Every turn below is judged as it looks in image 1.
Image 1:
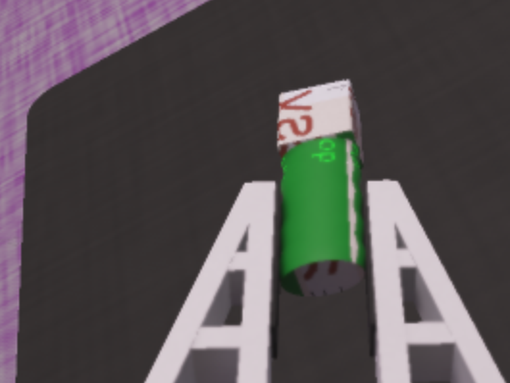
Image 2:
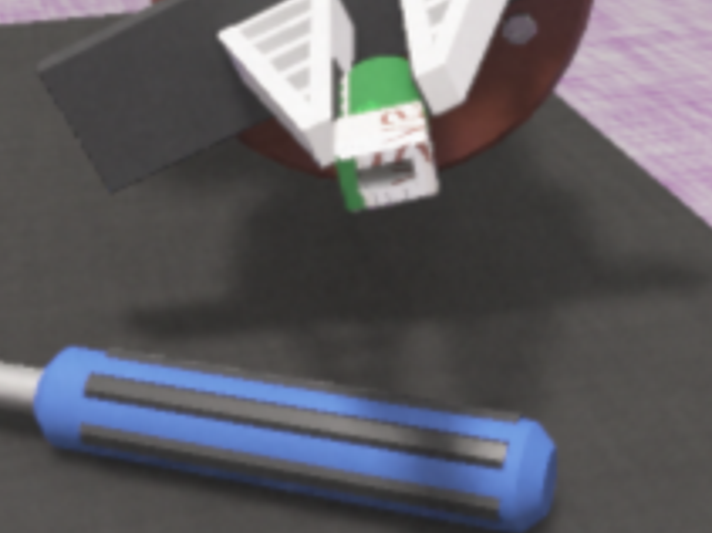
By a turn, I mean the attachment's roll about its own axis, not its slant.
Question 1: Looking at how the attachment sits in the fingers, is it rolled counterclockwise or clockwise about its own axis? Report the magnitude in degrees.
Counterclockwise, 14 degrees
